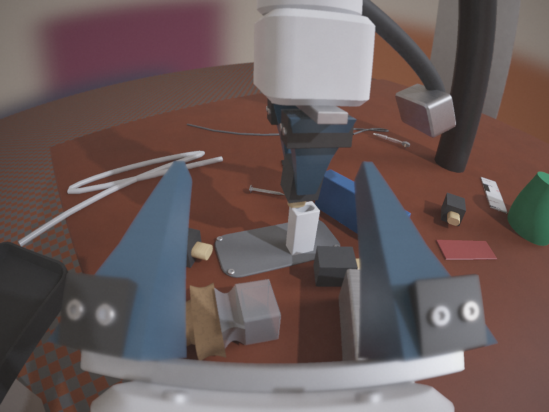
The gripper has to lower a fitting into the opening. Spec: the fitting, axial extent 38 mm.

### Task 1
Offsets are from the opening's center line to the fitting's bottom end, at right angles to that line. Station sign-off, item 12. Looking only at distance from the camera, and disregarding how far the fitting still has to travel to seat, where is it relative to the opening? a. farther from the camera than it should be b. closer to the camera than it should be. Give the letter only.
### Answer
a
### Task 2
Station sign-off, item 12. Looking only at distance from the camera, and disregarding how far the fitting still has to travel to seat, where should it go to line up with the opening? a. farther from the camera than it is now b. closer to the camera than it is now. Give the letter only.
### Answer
b
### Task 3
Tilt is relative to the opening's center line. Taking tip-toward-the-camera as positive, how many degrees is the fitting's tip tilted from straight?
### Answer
-9 degrees
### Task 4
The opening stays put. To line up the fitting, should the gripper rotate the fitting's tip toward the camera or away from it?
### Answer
Rotate the tip 9° toward the camera.
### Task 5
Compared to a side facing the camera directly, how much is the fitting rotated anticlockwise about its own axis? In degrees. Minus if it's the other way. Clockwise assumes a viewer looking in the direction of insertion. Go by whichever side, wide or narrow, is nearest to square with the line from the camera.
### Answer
26
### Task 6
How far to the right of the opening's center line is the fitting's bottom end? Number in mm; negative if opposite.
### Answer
-6.1
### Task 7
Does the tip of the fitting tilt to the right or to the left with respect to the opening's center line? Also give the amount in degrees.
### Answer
left, 4°
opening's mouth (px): (304,207)
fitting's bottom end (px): (296,204)
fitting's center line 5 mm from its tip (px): (297,198)
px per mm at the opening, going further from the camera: 0.8
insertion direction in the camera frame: [-0.05, 0.82, 0.57]
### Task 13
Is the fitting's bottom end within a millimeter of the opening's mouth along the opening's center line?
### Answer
yes
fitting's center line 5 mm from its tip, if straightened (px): (297,198)
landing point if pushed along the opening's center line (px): (296,204)
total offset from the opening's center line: 6.6 mm
